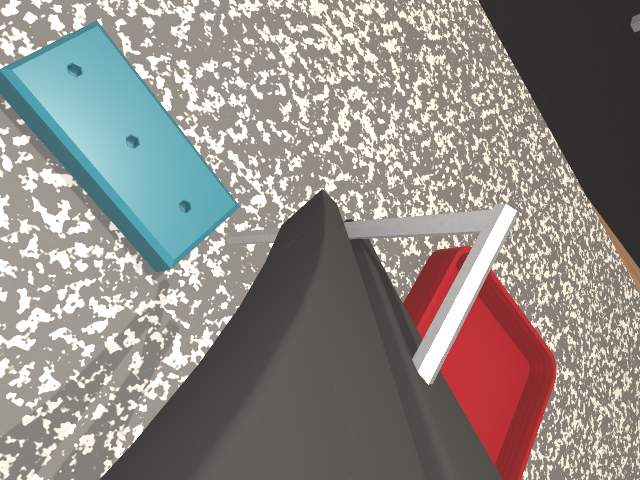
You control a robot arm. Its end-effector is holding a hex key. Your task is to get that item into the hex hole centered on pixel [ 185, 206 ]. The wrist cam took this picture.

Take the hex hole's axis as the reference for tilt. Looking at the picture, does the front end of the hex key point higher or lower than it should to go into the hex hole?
higher
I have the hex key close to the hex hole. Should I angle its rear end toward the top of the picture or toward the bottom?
Top
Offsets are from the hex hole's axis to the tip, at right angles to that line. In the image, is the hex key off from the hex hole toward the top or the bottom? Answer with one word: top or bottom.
bottom
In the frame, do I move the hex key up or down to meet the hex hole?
up
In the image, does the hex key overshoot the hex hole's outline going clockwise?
No.
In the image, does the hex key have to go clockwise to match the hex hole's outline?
Yes.
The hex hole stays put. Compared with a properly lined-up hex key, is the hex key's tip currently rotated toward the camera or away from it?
The tip is rotated 3° away from the camera.
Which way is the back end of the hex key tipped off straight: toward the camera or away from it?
The back end is tipped toward the camera.
